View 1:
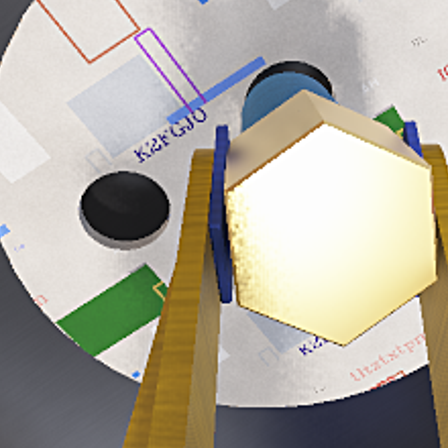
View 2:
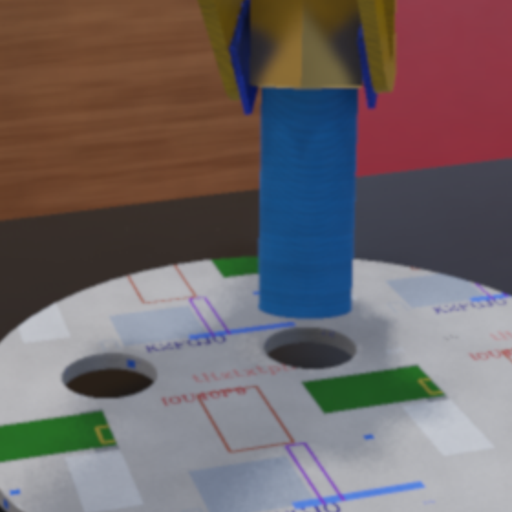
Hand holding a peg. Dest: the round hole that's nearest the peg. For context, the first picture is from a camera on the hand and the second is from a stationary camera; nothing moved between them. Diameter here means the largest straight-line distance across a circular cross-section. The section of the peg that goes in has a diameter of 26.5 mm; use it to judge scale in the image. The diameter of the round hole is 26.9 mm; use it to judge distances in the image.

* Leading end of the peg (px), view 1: (289, 119)
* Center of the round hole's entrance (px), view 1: (290, 104)
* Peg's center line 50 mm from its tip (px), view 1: (305, 162)
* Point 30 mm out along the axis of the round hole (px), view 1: (305, 146)
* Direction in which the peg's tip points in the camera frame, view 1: [-0.09, -0.15, 0.98]
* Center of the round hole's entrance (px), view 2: (310, 347)
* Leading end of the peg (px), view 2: (304, 308)
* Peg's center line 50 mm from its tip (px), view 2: (308, 131)
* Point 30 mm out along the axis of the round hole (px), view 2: (313, 251)
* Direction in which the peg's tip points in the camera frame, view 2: [0.00, 0.97, 0.24]
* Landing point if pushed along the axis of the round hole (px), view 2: (303, 346)
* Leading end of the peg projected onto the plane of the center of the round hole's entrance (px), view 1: (283, 104)
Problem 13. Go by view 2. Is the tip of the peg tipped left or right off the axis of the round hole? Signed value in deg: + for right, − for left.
1
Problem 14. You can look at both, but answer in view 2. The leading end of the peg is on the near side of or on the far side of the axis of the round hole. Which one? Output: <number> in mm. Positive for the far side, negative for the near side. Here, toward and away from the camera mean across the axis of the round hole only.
0.6
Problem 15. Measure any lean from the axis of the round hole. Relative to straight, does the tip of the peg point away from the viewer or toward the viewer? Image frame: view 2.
toward
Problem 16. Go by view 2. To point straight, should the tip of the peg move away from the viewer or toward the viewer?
away
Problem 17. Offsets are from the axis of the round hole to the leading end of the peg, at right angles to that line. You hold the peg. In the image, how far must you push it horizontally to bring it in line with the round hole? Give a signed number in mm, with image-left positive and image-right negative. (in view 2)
-1.9 mm
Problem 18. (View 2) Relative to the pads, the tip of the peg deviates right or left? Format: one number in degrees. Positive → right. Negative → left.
-4
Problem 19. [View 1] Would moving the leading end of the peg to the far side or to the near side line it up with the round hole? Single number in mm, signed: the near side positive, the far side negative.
-0.8
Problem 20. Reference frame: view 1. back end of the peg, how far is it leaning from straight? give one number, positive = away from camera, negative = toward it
-12°
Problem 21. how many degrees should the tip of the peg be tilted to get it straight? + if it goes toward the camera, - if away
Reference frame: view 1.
+12°
